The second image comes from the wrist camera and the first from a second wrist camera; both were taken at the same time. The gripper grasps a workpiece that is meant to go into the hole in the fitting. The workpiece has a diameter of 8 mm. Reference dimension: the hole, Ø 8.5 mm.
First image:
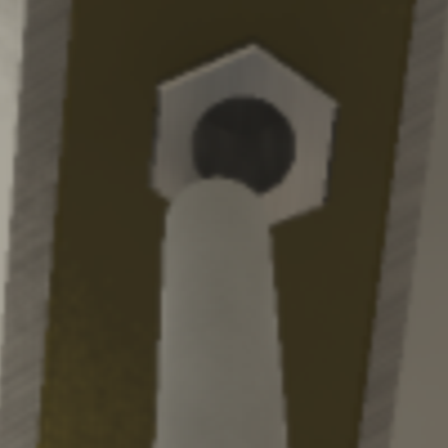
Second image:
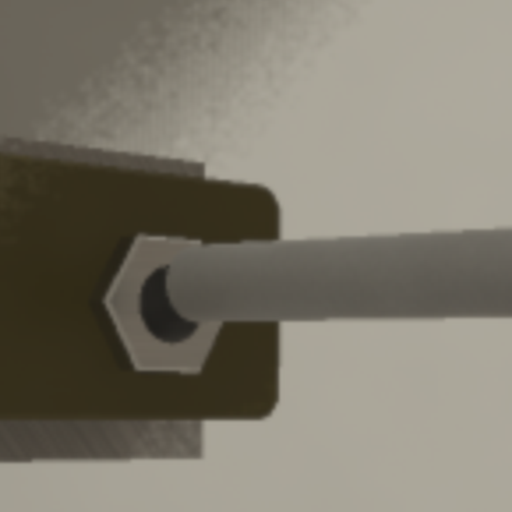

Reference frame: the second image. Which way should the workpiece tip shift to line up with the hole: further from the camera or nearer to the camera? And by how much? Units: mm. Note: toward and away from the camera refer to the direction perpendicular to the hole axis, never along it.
Further, 3.6 mm
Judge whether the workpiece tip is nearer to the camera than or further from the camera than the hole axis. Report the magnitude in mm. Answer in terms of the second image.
Nearer, 3.6 mm
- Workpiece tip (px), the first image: (217, 227)
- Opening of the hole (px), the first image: (243, 147)
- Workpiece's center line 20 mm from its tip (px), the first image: (218, 318)
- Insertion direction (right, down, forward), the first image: [-0.02, -0.36, 0.93]
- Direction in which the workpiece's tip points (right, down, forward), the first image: [-0.03, -0.36, 0.93]
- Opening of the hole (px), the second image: (171, 304)
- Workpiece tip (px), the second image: (197, 283)
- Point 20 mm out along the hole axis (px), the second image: (292, 298)
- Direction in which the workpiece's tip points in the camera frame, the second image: [-0.77, -0.02, 0.64]
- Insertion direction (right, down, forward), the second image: [-0.77, -0.01, 0.64]
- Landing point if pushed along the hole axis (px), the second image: (142, 287)
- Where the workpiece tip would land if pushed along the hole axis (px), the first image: (218, 190)
